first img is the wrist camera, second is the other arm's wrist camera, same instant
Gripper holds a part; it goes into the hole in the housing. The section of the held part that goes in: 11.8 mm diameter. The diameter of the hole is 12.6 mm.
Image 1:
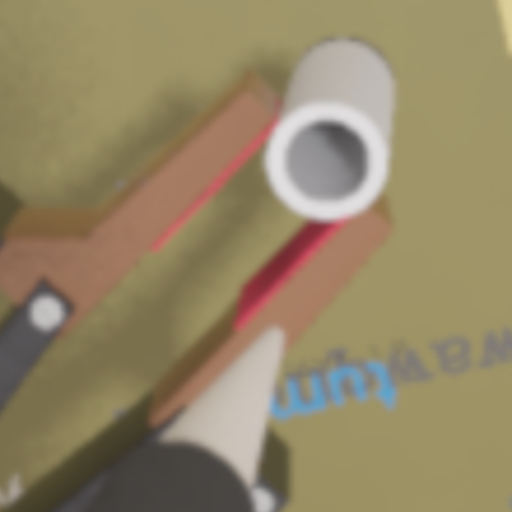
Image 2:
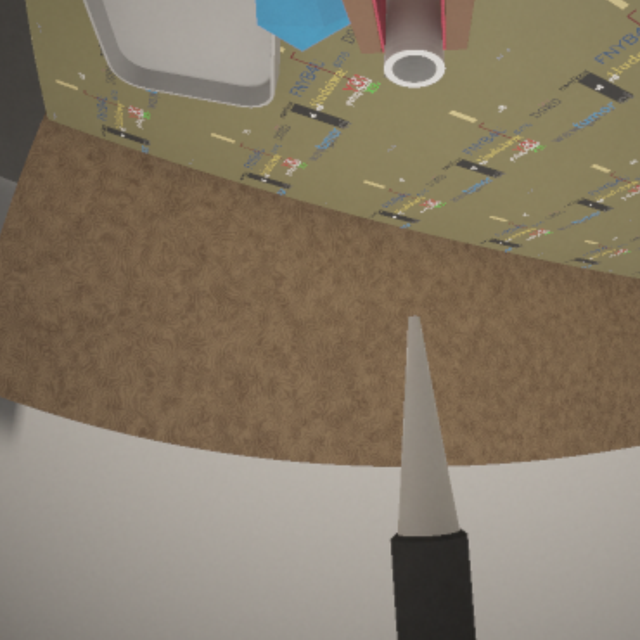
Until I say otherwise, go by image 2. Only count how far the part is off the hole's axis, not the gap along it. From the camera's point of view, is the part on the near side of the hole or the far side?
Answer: The near side.
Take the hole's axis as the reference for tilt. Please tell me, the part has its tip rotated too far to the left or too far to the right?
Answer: Too far to the left.
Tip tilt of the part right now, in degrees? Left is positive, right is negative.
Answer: +3.6°
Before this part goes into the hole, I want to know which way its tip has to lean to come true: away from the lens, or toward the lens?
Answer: Toward the lens
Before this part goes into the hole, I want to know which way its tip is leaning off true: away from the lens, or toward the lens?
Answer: Away from the lens
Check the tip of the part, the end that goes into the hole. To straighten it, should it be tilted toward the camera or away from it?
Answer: Toward the camera
